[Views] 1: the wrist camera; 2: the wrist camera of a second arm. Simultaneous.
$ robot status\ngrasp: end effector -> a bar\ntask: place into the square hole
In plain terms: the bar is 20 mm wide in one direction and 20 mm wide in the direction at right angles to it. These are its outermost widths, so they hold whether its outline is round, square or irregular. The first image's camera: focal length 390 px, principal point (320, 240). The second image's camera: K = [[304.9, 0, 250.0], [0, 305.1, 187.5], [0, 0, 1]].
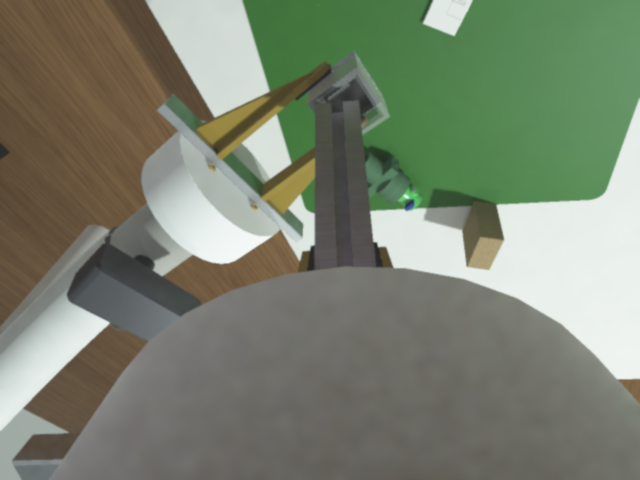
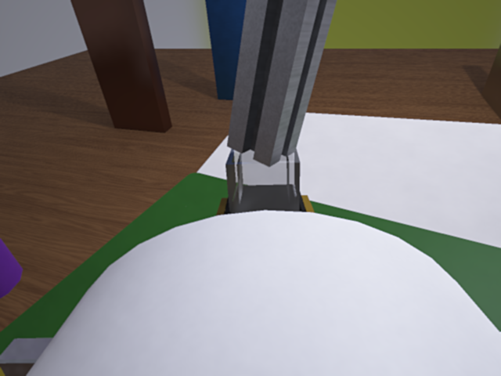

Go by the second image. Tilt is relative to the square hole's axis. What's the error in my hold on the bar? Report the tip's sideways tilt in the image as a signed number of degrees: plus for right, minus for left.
-13°
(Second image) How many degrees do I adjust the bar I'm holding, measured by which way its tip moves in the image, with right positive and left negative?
13°
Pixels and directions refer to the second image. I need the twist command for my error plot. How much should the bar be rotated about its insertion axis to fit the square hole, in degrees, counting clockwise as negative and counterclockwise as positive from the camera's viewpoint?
32°
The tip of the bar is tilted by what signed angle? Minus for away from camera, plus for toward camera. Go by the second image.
-9°
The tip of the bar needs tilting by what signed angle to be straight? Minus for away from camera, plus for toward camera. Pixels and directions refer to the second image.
+9°
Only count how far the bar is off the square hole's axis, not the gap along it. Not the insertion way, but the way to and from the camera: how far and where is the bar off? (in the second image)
6 mm too close to the camera
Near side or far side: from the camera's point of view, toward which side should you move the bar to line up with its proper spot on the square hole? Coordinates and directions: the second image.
Far side
